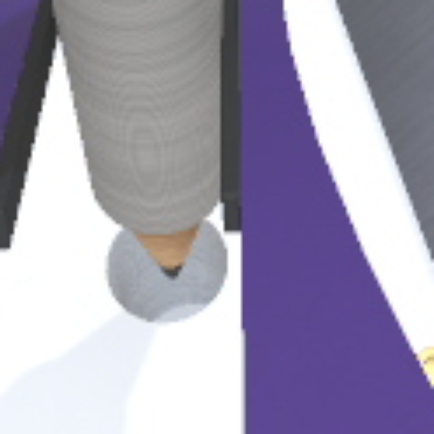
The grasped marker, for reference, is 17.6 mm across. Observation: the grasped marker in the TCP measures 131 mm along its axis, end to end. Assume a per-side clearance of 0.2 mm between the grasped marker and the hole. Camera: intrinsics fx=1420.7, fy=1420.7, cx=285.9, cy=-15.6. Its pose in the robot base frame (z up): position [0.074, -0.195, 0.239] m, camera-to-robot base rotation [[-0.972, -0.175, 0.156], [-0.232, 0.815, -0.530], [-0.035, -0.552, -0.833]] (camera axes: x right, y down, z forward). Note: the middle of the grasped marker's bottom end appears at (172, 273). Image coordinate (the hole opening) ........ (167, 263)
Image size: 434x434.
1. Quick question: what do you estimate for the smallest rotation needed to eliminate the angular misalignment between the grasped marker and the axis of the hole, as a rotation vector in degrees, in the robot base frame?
[-2, 3, 0]

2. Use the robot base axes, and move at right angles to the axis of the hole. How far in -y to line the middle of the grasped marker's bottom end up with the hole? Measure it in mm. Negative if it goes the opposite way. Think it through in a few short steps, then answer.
Move right ≈ -0.4 mm, along [-0.87, -0.50, 0.00]
Move away from the camera ≈ 2.3 mm, along [0.50, -0.87, 0.00]
y: -0.4 × -0.5 + 2.3 × -0.87 = -1.8 mm
So: +1.8

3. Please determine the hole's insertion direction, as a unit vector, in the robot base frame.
[0.00, 0.00, -1.00]

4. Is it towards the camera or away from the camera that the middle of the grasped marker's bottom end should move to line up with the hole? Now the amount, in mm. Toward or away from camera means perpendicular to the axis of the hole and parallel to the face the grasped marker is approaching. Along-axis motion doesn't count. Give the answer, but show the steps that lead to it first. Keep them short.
Leading end at (172, 273), hole at (167, 263)
Gap along the axis ≈ 1.6 mm
Pushed straight in, it lands at (173, 277)
Its miss has a component of 14.9 px towards the camera
Scale that way ≈ 6.38 px/mm
Offset = 14.9 / 6.38 = 2.3 mm
So: away, 2.3 mm

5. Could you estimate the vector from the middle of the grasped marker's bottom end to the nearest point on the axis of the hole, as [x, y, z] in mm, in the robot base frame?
[1.5, -1.8, 0.0]

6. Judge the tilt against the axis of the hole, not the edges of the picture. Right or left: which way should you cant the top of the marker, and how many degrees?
Left, 3 degrees

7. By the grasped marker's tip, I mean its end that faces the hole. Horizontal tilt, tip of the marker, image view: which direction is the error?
Left
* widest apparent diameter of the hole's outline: 124 px
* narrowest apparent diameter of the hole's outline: 113 px
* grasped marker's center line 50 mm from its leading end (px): (150, 99)
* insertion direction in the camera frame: [0.03, 0.55, 0.83]
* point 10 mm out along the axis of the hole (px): (159, 236)
